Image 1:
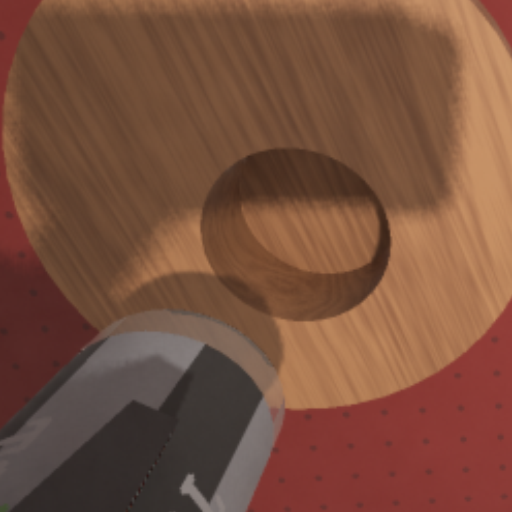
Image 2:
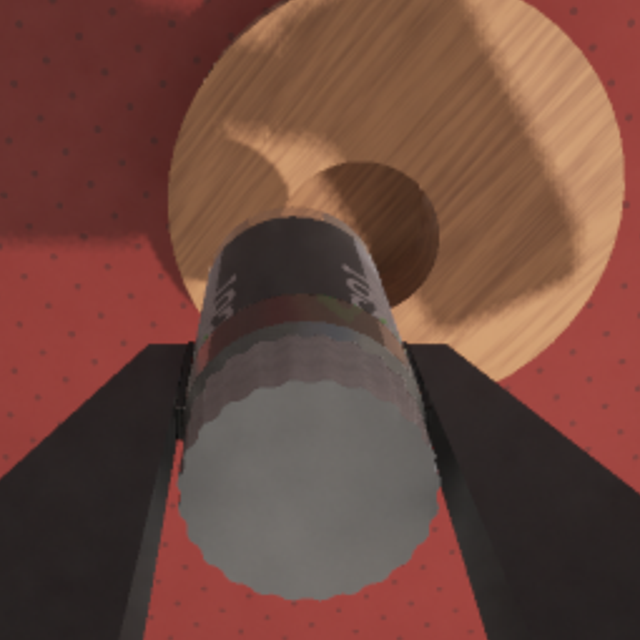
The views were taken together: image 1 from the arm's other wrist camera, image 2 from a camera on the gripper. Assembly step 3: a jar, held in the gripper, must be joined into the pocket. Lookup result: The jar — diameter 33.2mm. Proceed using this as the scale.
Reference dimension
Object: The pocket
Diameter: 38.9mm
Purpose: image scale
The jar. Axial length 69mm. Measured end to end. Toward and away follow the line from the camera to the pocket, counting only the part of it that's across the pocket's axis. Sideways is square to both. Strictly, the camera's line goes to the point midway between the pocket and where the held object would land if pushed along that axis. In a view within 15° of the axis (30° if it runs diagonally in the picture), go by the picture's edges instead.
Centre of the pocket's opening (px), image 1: [296, 238]
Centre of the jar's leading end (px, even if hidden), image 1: [187, 391]
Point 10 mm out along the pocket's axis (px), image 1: [282, 259]
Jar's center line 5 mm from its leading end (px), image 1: [173, 411]
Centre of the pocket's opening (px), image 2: [357, 241]
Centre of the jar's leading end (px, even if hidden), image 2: [291, 284]
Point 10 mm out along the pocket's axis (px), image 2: [362, 255]
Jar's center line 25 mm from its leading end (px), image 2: [296, 338]
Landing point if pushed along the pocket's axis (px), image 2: [288, 232]
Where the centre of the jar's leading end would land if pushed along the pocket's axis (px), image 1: [253, 295]

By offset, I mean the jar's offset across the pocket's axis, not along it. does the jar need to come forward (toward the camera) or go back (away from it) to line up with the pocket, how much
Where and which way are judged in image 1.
forward, 16.7 mm

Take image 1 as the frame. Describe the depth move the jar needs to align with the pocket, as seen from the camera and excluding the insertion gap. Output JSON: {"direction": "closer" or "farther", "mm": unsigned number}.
{"direction": "closer", "mm": 16.7}

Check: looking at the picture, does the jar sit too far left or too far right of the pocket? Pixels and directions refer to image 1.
Too far left
